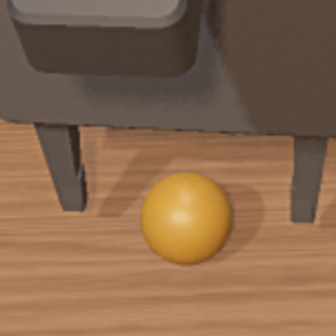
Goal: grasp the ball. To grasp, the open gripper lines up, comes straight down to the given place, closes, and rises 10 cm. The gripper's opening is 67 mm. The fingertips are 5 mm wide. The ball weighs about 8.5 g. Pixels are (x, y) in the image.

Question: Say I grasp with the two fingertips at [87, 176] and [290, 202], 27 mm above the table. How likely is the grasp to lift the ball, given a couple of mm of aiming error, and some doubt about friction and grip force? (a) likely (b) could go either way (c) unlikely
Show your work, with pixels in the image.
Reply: Way in: clear.
The fingers overlap it by 3 mm from their tips.
They meet a corner or a slope.
That's too steep for friction to hold.
Answer: c
